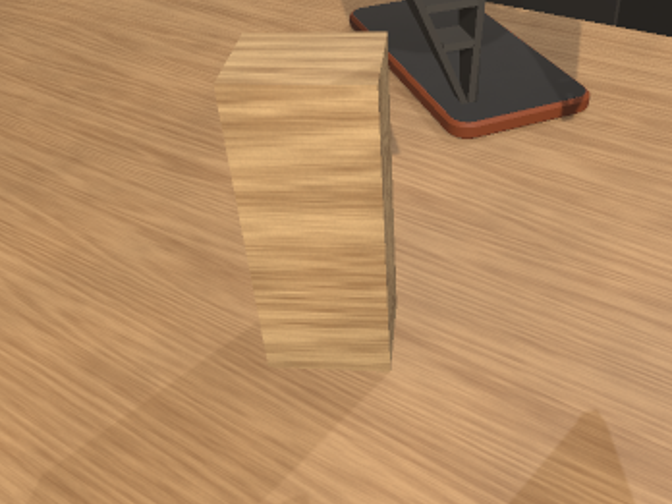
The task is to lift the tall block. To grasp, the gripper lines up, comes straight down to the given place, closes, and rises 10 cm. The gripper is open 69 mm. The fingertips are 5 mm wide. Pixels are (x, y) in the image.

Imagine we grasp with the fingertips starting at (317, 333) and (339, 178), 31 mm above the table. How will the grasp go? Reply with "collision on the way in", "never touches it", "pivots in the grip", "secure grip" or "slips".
secure grip
